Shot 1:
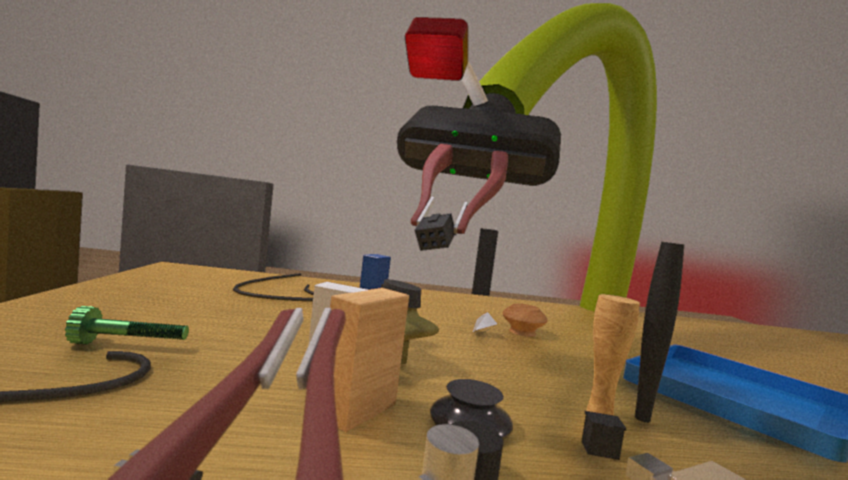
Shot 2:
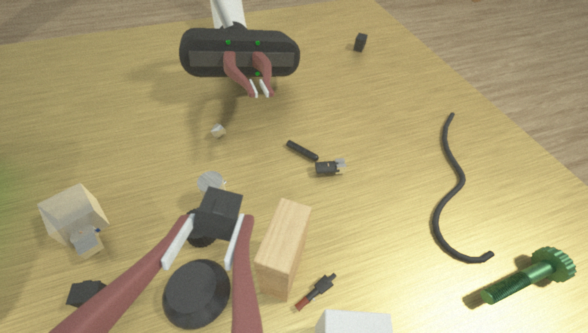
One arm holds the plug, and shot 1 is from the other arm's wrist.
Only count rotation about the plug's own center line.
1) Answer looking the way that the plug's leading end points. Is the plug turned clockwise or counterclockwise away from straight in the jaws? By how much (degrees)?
18.6° clockwise
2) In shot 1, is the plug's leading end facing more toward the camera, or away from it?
toward
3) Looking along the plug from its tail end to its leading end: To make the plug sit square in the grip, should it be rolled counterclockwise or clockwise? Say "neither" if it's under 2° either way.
counterclockwise
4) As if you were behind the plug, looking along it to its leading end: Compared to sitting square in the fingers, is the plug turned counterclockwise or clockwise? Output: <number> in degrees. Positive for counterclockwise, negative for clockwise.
-18.6
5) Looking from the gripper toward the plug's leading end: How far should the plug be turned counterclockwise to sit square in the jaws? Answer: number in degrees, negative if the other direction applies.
18.6
